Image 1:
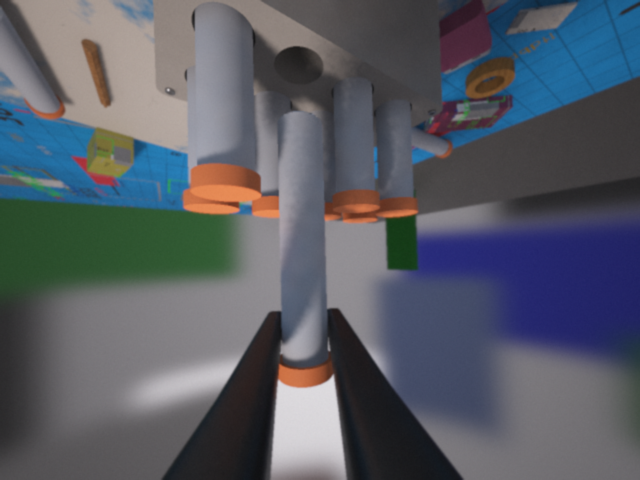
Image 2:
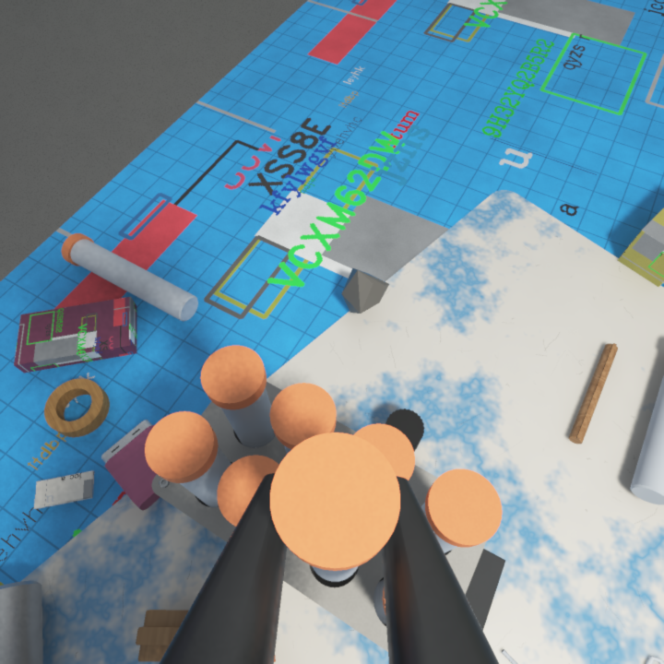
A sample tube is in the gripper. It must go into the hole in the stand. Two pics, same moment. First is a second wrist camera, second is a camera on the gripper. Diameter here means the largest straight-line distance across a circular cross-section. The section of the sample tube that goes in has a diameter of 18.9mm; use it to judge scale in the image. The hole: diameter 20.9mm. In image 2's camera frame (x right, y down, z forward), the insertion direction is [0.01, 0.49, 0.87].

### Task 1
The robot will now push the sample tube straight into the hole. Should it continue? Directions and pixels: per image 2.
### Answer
Yes. It's lined up and straight, so slide it straight in.
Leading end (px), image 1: (299, 122)
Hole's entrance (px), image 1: (299, 67)
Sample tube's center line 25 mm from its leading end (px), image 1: (301, 181)
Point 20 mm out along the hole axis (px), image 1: (300, 113)
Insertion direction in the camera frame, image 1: [-0.03, -1.00, 0.03]
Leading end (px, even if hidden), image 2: (335, 552)
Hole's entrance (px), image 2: (334, 558)
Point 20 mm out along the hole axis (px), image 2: (334, 554)
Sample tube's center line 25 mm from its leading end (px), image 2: (335, 545)
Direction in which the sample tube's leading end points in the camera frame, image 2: [0.01, 0.49, 0.87]
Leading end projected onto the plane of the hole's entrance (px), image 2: (335, 557)
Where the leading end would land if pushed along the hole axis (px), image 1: (298, 67)
